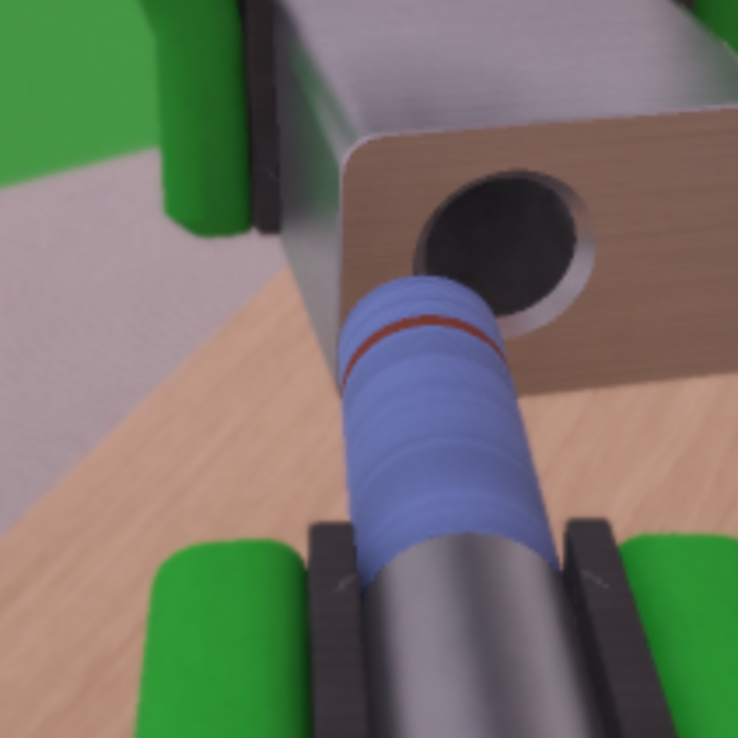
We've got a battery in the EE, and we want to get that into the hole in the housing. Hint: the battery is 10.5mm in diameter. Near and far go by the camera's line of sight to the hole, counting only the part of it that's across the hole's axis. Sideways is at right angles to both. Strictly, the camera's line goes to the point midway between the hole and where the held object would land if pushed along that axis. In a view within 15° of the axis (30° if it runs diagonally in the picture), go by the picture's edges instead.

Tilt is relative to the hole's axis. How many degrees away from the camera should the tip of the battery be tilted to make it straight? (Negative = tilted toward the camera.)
-8.9°

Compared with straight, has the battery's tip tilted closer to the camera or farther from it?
Farther from the camera.

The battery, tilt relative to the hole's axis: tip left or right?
Right

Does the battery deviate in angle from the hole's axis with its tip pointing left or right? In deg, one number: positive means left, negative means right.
-7.0

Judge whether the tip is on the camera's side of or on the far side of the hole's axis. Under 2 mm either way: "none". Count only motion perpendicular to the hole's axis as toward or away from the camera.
Camera's side

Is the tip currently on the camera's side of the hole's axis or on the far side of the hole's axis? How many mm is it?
Camera's side, 11.0 mm
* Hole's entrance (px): x=505, y=256
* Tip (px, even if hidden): x=419, y=347
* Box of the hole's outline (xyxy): [428, 184, 581, 326]
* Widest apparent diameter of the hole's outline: 159 px
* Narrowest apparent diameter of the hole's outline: 133 px
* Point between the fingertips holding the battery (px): x=457, y=584
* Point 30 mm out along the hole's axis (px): x=649, y=493
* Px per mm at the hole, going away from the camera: 10.9
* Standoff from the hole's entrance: 20.6 mm
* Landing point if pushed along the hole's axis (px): x=349, y=200
